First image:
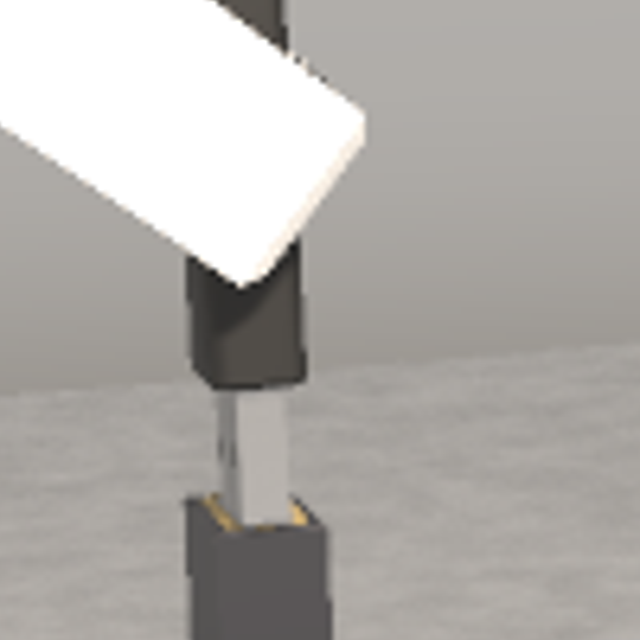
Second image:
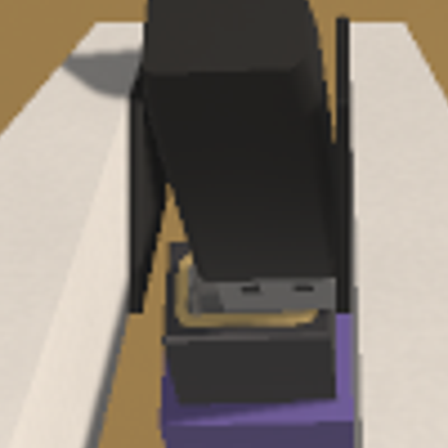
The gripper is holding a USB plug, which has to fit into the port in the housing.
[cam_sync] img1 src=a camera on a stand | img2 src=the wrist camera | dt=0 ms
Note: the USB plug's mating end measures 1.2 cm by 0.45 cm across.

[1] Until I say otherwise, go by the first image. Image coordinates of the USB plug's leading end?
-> [257, 514]

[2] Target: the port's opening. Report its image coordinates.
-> [254, 510]

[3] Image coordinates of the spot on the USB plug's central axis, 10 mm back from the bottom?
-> [250, 400]

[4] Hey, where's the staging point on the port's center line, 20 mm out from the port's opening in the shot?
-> [243, 285]

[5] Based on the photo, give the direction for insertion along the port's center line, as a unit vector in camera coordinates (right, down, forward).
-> [0.04, 1.00, 0.06]

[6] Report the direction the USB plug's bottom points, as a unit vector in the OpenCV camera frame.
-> [0.06, 1.00, 0.02]

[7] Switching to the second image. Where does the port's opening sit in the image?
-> [247, 287]

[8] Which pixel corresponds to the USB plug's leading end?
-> [282, 288]

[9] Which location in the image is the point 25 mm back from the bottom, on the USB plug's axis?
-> [257, 176]

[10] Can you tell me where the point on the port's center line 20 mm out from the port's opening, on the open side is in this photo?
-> [233, 198]

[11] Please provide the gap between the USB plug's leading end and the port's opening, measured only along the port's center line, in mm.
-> 0.4

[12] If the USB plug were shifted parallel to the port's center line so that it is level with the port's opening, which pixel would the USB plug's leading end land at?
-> [282, 290]

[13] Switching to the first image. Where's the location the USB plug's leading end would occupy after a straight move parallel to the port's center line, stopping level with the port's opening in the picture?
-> [257, 518]

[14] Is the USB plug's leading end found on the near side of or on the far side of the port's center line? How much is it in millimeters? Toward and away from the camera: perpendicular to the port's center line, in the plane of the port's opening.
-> 3.7 mm to the near side

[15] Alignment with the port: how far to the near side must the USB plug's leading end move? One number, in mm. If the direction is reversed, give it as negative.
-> -3.7

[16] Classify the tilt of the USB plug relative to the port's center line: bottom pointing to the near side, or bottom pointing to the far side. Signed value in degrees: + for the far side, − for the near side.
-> -2

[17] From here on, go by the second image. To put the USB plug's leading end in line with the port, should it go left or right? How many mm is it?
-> 3.5 mm left

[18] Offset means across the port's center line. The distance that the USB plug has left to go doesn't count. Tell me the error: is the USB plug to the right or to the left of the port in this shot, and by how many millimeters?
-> To the right, 3.5 millimeters
